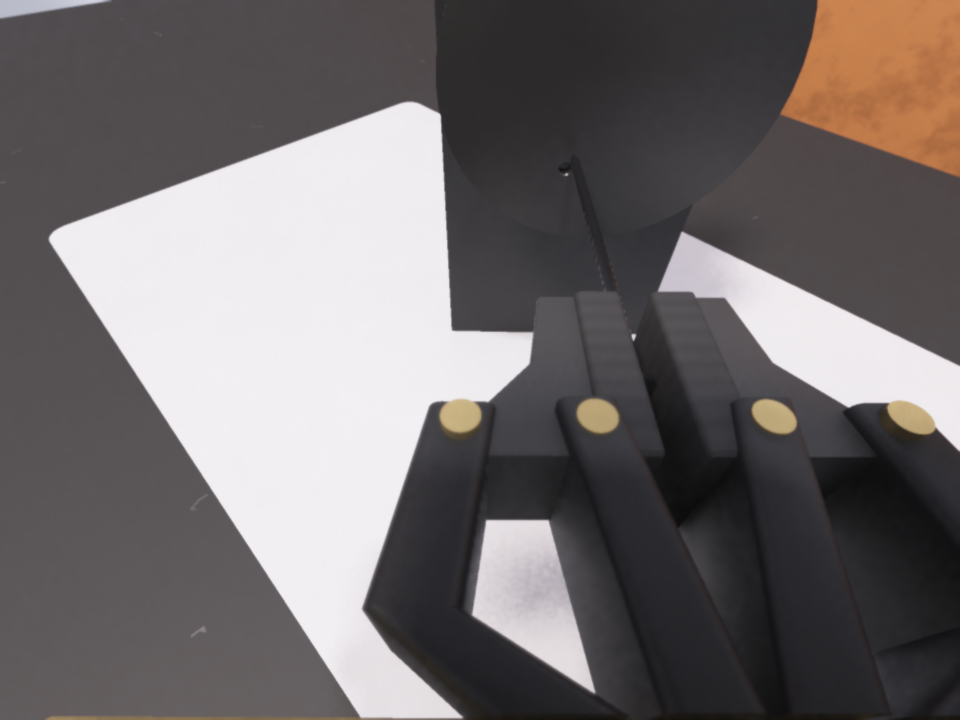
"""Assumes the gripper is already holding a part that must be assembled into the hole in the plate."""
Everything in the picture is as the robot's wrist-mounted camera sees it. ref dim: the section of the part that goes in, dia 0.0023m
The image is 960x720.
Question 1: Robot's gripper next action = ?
Shift the part 2.5 mm to the left and 3.7 mm further from the camera. Then guide it straight in.

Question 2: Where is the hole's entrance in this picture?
[565, 169]

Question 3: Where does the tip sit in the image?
[573, 154]

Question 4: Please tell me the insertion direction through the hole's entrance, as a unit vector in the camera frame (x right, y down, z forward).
[0.02, -0.77, 0.64]

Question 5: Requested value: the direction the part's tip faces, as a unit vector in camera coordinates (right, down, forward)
[0.00, -0.75, 0.66]

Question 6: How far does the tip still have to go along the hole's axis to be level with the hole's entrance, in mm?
1.0 mm

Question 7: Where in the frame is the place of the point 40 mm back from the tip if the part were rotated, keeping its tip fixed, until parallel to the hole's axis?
[596, 259]

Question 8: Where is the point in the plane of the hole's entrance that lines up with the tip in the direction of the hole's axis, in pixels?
[572, 152]

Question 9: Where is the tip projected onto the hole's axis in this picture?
[565, 171]
